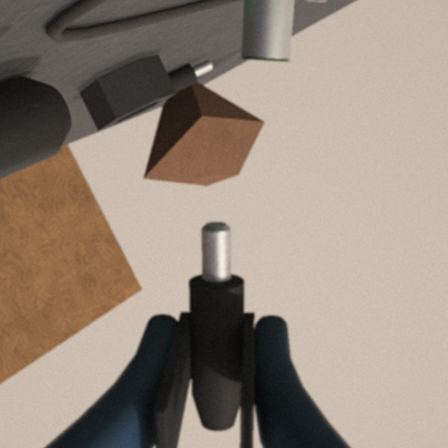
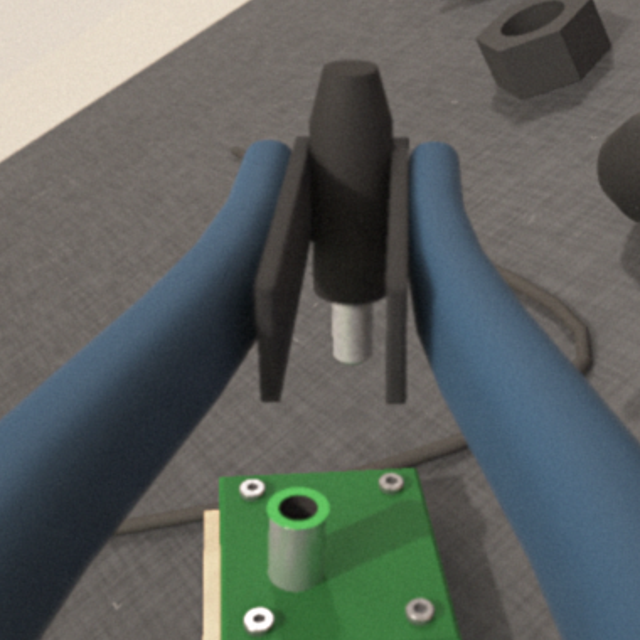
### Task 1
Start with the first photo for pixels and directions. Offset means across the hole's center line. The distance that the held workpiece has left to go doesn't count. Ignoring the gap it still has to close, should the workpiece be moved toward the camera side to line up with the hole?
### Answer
No

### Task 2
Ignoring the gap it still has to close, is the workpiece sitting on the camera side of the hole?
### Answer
Yes

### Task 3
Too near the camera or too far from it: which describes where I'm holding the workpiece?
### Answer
Too near the camera.

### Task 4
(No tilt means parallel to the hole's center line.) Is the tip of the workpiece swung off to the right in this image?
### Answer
No.

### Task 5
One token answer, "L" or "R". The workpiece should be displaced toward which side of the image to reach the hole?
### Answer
R

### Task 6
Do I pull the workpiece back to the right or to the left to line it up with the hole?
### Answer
right

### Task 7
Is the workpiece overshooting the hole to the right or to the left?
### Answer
left
